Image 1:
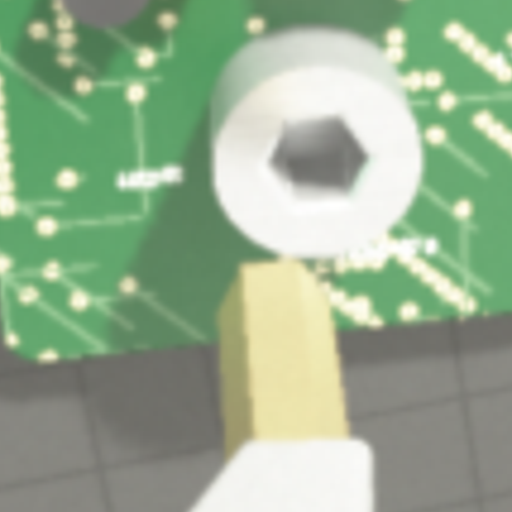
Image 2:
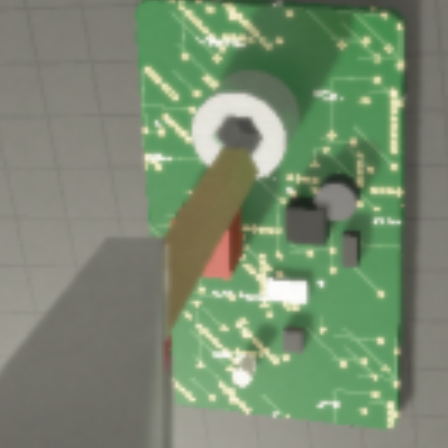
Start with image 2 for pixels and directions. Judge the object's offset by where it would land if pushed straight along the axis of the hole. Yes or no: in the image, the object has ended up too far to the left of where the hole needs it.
No
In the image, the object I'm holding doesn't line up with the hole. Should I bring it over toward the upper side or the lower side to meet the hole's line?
lower
